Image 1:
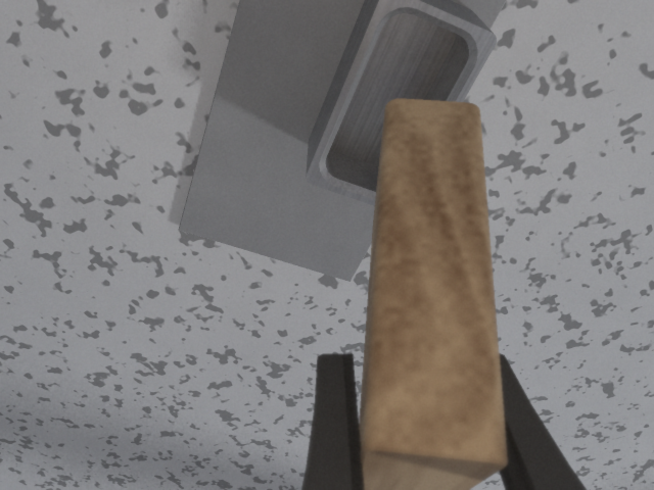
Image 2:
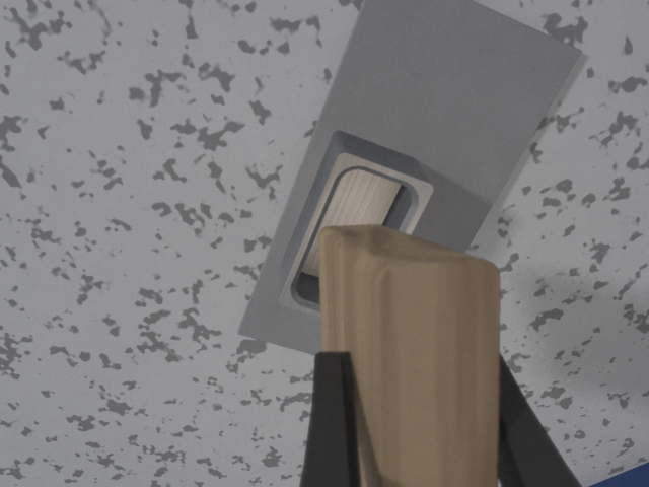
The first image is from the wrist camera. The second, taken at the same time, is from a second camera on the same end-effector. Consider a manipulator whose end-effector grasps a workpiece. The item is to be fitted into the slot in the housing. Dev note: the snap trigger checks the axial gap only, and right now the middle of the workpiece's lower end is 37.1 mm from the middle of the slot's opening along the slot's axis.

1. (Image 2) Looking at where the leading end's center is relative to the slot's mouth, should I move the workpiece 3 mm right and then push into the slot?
Not yet. Swing the workpiece's rear end 9° left and 19° away from the camera, pivoting on its leading end. Turn it 21° clockwise, as seen from its rear end. Then make that move, and push it straight in.
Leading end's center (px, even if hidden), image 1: (418, 175)
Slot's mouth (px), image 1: (393, 115)
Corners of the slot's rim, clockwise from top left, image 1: (392, 7), (479, 45), (393, 200), (319, 175)
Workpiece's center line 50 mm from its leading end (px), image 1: (416, 368)
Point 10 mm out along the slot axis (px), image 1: (396, 129)
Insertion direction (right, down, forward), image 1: [0.00, -0.60, 0.80]
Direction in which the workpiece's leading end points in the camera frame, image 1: [0.10, -0.84, 0.53]
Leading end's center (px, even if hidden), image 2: (354, 307)
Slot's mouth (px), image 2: (352, 248)
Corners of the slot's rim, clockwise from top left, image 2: (346, 166), (419, 192), (356, 318), (290, 298)
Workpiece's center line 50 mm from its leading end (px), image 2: (402, 367)
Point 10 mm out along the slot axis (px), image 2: (354, 261)
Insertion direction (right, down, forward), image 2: [-0.04, -0.46, 0.89]
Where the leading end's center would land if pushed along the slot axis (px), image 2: (344, 248)
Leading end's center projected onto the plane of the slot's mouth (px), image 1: (402, 115)
